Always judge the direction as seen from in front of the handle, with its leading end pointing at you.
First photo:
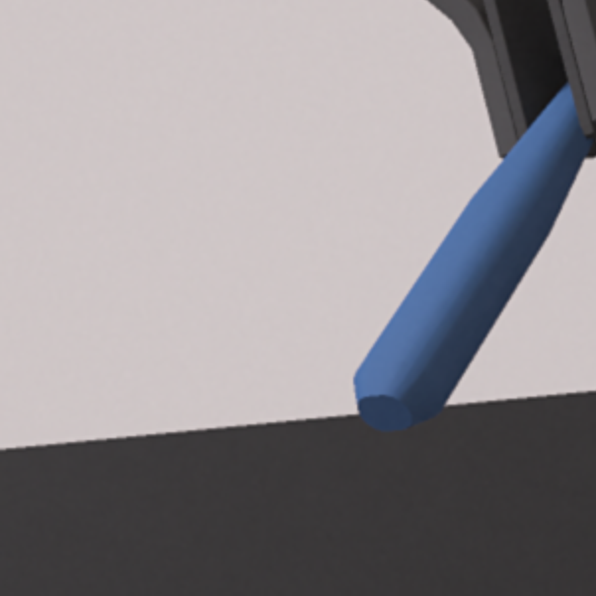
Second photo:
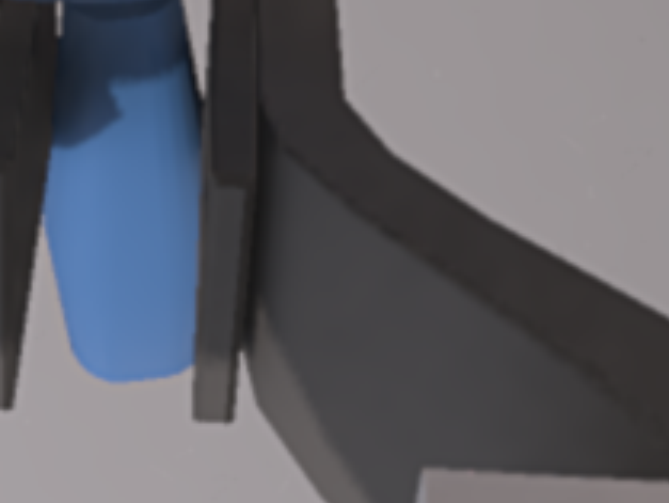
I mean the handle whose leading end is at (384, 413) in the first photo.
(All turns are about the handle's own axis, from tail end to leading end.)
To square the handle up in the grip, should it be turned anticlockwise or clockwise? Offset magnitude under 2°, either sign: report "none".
Anticlockwise

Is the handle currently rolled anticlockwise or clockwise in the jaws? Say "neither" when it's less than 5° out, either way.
Clockwise
